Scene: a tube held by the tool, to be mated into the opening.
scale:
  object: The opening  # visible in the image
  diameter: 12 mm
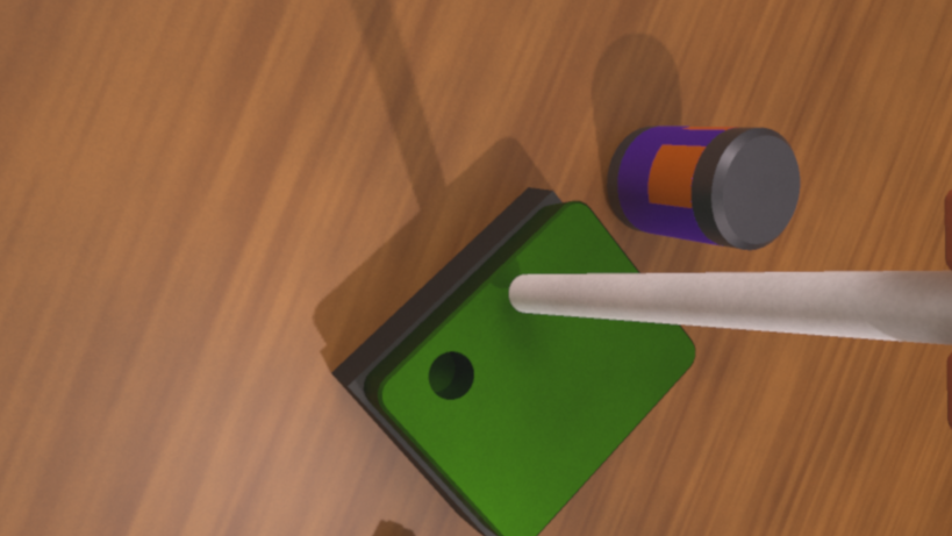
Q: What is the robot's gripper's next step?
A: Swing the tube's rear end 3.9° towards the camera, pivoting on its leading end. Move the tube 23 mm down in the image and 13 mm towards the camera. Then push it straight in.
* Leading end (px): (525, 293)
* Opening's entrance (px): (451, 375)
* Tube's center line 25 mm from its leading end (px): (580, 295)
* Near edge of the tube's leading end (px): (509, 290)
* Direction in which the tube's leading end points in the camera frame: [-0.42, -0.01, 0.91]
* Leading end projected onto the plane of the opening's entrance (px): (513, 293)
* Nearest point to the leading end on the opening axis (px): (461, 379)
